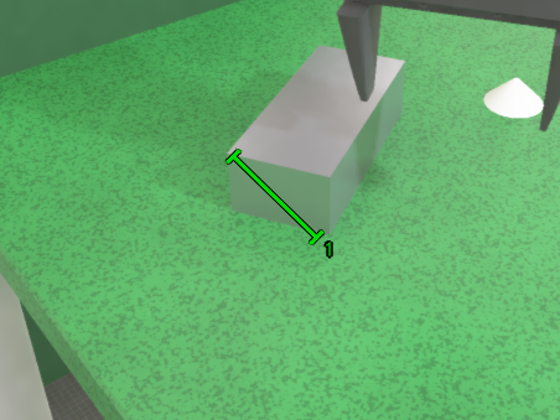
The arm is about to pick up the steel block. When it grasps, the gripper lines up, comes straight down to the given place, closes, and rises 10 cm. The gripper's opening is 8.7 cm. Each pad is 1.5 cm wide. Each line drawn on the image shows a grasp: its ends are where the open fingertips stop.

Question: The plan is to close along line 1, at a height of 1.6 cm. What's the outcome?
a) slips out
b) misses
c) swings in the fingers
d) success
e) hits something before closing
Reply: a
